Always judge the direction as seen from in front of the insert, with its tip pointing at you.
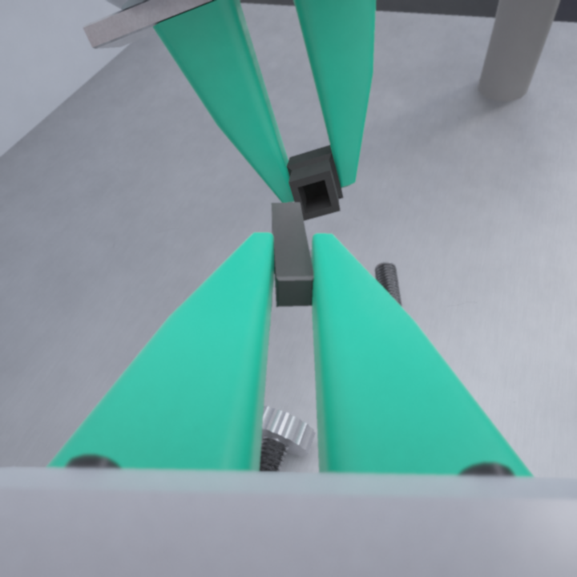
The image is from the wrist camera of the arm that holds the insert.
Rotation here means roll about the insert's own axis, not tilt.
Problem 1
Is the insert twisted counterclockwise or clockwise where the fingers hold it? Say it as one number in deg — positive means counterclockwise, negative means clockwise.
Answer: 0
